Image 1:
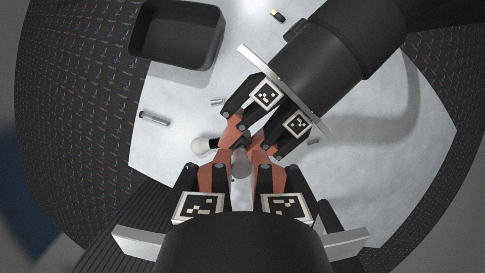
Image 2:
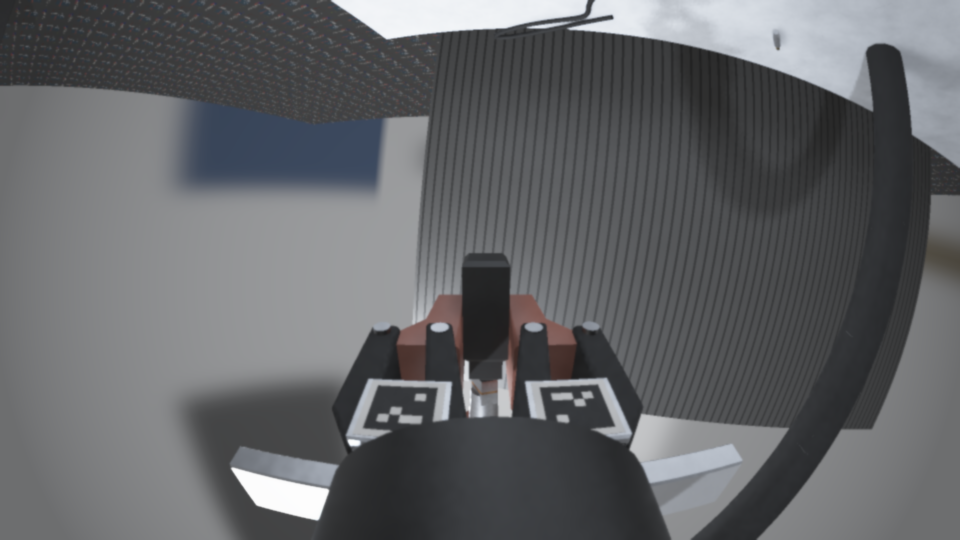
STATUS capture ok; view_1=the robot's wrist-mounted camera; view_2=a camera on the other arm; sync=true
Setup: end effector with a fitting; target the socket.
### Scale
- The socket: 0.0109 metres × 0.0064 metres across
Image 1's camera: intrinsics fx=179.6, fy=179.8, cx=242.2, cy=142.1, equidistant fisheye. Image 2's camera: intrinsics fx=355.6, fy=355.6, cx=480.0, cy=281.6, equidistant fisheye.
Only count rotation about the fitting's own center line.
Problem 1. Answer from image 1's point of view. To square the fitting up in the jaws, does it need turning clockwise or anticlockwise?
clockwise
